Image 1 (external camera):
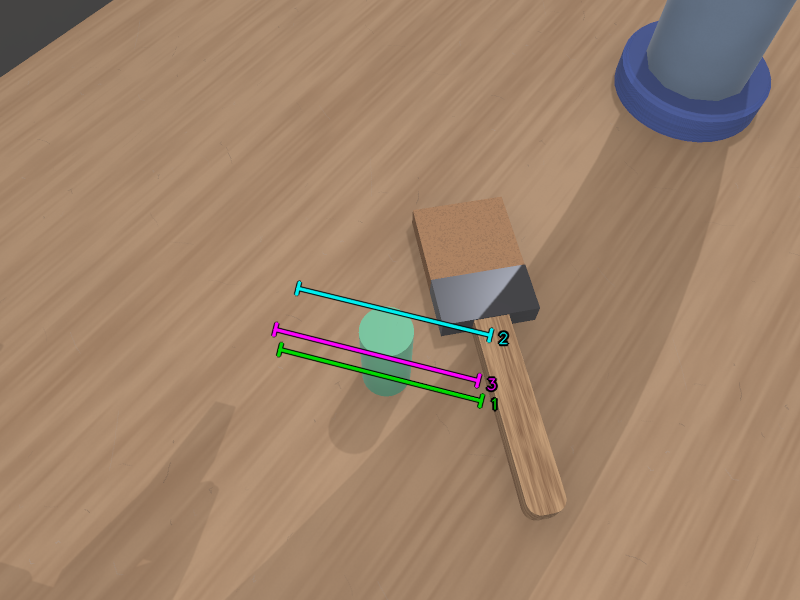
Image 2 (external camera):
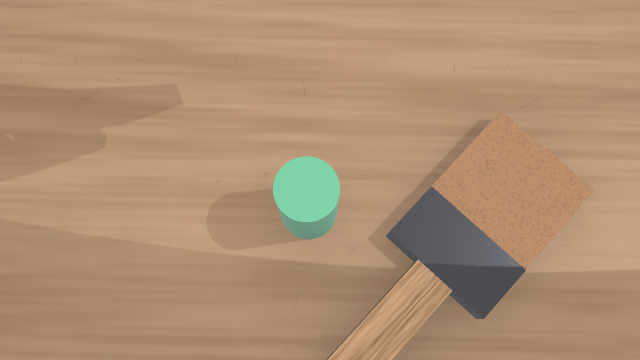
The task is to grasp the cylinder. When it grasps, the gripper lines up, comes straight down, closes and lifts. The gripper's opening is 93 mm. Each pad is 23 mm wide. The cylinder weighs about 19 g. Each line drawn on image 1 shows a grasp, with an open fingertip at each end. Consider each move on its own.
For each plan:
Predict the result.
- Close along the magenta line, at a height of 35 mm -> It's held firmly, and lifts cleanly.
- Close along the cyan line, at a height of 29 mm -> It slips out as the fingers close.
